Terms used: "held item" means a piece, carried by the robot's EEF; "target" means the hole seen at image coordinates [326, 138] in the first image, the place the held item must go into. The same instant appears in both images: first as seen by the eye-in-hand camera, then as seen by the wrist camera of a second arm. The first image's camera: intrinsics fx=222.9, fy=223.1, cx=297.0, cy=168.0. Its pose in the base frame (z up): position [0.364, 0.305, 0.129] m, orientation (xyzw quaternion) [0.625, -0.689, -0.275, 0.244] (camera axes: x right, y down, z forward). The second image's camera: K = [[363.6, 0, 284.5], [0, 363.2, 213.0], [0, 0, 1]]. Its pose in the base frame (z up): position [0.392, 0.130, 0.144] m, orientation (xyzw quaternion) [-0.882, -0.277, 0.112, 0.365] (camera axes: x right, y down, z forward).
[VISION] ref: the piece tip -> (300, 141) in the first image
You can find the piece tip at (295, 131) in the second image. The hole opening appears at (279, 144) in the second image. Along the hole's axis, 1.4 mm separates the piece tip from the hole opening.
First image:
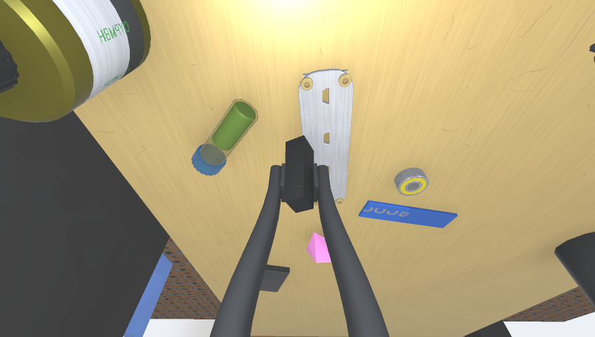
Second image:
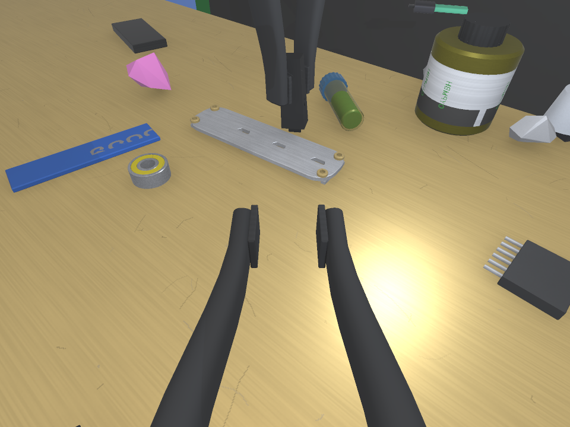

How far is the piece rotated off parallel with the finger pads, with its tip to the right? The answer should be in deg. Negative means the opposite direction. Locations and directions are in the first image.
0
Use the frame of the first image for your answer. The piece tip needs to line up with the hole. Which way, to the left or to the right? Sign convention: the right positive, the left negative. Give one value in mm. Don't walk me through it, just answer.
18
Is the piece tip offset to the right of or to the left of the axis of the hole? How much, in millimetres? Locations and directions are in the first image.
Left, 18 mm
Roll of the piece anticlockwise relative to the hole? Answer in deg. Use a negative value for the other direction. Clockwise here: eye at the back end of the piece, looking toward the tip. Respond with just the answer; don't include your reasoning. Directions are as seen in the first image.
21
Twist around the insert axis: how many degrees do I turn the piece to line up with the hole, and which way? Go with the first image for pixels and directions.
21°, clockwise
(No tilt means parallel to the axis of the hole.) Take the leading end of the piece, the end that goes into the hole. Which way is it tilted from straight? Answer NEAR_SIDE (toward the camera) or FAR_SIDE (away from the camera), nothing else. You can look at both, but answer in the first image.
NEAR_SIDE
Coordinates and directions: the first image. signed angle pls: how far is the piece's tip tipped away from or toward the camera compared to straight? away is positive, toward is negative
-5°
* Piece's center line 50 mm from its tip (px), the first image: (299, 204)
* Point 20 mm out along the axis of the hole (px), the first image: (329, 158)
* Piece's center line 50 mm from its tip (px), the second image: (291, 56)
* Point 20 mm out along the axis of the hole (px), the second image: (279, 117)
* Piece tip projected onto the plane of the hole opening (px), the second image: (295, 132)
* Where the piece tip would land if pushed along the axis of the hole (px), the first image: (300, 140)
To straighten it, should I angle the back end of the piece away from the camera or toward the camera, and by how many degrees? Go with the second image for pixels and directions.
Toward the camera, 4 degrees
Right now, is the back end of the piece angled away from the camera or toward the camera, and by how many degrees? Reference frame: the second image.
Away from the camera, 4 degrees
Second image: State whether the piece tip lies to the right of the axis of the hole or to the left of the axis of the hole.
Right
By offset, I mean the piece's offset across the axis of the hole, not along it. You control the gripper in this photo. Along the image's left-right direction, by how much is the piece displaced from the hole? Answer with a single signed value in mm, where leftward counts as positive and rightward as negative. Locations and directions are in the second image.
-10 mm
